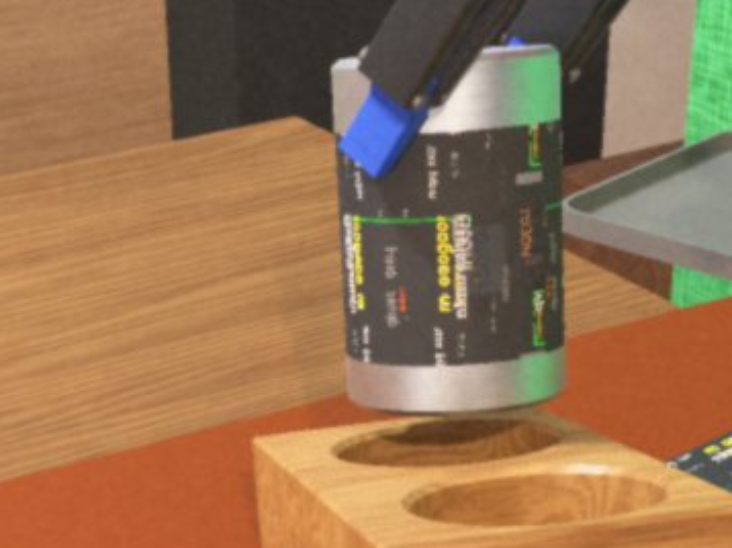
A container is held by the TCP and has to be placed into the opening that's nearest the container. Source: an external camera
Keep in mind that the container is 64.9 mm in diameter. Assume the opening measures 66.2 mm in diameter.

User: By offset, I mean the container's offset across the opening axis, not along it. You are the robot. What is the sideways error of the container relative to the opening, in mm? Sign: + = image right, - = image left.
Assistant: +3.7 mm
